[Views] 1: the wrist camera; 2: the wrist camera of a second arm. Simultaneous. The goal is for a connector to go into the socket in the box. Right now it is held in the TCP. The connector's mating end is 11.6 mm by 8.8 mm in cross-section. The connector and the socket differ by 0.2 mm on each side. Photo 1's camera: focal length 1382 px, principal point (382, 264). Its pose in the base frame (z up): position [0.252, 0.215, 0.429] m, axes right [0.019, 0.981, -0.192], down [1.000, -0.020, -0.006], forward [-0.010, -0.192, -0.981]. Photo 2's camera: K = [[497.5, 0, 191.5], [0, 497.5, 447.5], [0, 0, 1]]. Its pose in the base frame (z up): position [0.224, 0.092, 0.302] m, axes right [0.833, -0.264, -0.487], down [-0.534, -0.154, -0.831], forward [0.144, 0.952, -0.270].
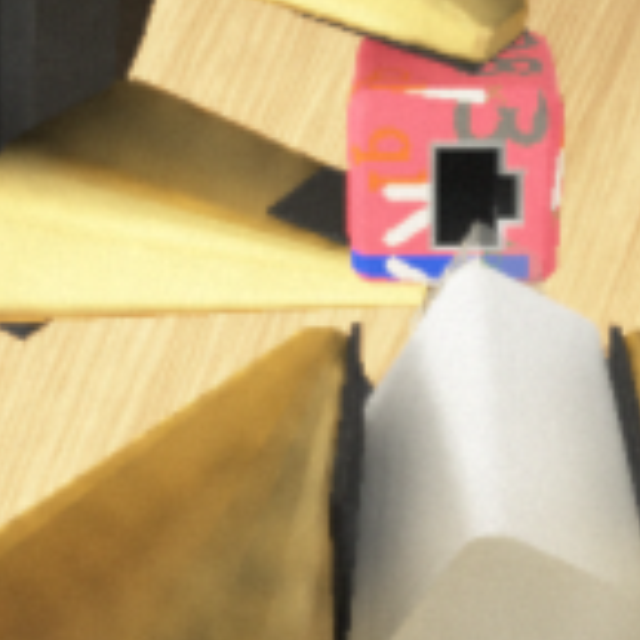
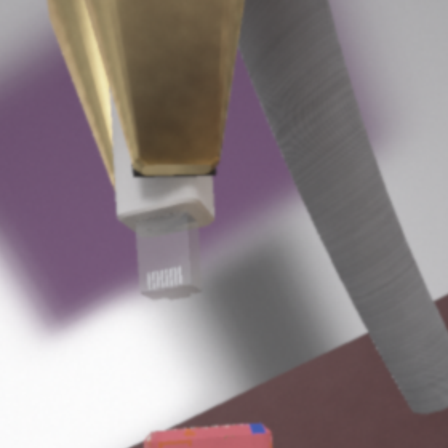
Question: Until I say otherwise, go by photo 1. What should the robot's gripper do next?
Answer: Turn the connector 31 degrees anticlockwise, as seen from its back end. Move the connector 0.0042 m away from the viewer. Then slide it straight in.
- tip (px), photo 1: (474, 285)
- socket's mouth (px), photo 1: (467, 197)
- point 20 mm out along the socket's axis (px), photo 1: (470, 280)
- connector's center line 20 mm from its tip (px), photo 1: (482, 408)
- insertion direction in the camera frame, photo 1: [0.04, -0.45, 0.89]
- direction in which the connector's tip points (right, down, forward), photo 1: [0.03, -0.47, 0.88]
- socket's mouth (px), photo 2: (201, 427)
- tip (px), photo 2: (171, 293)
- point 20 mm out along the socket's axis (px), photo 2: (194, 334)
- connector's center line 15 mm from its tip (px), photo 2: (167, 221)
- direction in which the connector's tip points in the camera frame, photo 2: [0.06, 1.00, 0.04]
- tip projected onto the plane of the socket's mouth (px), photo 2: (182, 429)
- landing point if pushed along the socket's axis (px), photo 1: (468, 162)
